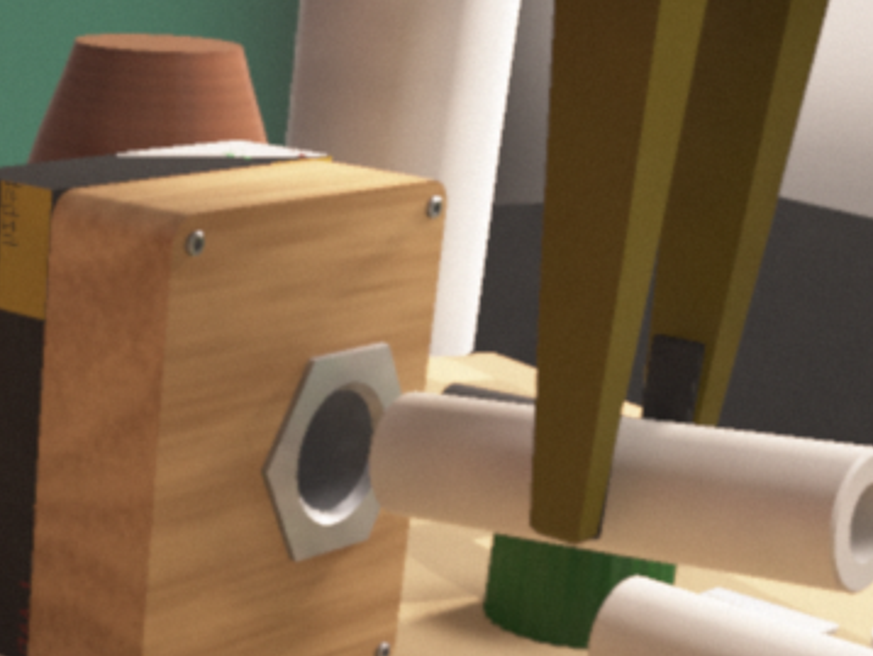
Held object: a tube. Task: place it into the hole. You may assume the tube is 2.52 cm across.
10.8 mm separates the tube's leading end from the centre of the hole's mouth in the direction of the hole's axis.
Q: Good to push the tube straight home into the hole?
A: No. Tilt the tube's back end 6° toward the bottom of the picture and 3° away from the viewer, pivoting on its tip. Shift the tube 3.3 mm toward the bottom of the picture and 6.6 mm toward the viewer. Then guide it straight in.

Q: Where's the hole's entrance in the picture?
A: (342, 453)

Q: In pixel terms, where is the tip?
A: (407, 454)

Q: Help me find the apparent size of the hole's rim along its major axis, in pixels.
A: 126

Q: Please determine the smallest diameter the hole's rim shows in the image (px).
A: 71

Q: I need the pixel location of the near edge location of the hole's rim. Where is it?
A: (307, 443)

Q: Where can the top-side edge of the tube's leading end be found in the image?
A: (421, 393)

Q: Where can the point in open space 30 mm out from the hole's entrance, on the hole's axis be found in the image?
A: (466, 487)

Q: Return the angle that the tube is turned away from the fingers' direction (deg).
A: 83

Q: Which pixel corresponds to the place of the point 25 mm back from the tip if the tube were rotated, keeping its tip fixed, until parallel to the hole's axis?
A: (513, 483)
